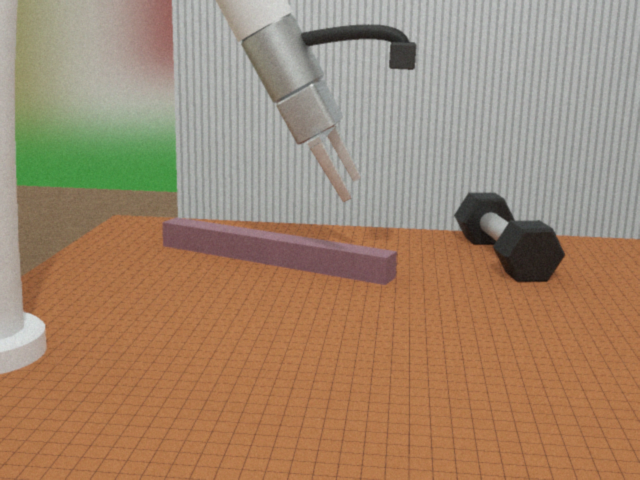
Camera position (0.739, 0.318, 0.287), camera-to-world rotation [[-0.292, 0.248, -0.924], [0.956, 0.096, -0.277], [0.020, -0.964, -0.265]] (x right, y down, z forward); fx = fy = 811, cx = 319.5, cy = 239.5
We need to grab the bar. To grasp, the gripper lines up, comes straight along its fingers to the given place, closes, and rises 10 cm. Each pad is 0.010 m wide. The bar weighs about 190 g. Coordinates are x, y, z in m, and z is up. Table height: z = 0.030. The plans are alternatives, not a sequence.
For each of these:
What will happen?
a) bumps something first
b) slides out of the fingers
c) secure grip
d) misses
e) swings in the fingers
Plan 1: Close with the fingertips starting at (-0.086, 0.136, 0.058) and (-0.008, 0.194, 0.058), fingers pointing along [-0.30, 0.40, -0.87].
b
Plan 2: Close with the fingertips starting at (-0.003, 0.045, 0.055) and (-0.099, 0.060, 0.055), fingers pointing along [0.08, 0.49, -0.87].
c
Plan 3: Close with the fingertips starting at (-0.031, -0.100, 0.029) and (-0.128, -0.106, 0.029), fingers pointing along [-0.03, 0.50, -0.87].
a
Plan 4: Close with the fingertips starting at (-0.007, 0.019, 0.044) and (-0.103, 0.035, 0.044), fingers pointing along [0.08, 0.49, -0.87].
c
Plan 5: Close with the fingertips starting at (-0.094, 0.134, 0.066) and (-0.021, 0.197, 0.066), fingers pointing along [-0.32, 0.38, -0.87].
d
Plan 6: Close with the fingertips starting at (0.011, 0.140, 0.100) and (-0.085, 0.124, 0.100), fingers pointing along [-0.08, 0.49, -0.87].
d
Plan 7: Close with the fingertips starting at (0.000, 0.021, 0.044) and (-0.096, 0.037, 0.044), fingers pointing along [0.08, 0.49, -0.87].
c
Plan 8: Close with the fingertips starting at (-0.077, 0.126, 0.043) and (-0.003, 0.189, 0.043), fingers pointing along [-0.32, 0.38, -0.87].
b
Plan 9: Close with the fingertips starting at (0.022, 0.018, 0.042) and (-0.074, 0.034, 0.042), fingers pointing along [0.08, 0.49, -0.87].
c
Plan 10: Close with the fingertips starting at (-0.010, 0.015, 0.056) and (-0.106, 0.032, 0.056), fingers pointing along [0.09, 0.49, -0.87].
c
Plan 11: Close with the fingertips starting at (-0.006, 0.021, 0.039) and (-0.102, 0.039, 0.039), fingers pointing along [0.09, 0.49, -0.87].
c
